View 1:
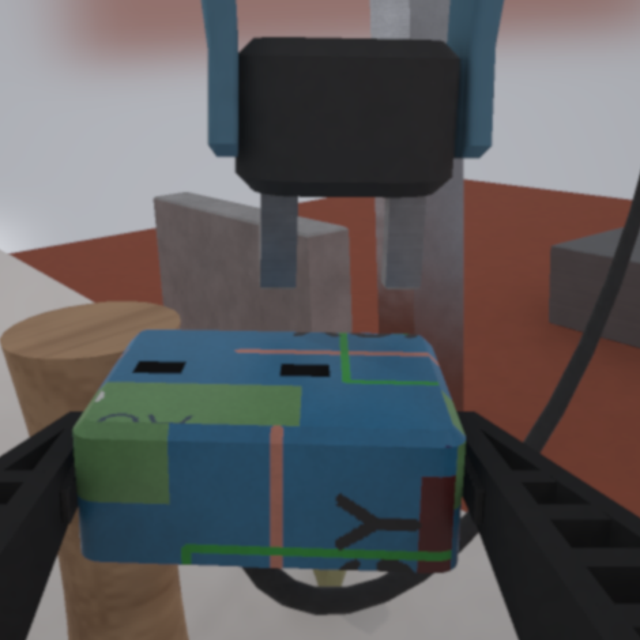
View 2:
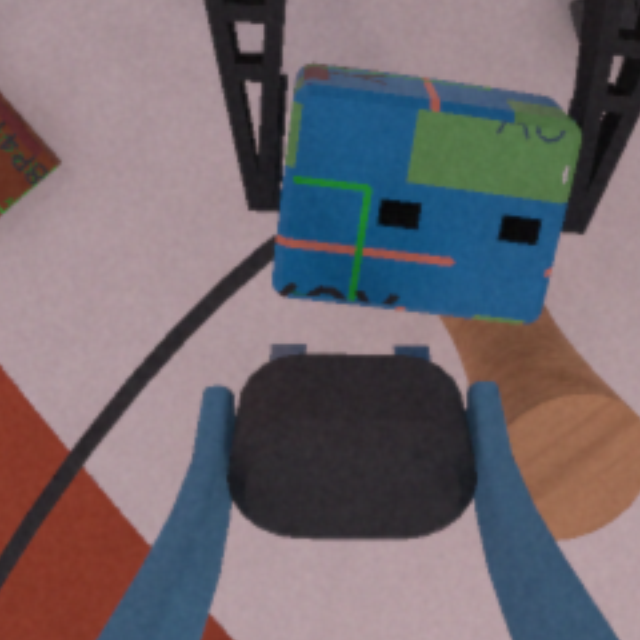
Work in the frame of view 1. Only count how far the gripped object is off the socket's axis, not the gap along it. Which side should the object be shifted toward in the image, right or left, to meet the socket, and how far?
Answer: Left, 17 mm
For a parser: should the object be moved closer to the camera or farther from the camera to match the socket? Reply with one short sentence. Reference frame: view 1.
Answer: It should be moved closer to the camera.
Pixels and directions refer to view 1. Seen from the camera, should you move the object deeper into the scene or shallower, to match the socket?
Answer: Shallower
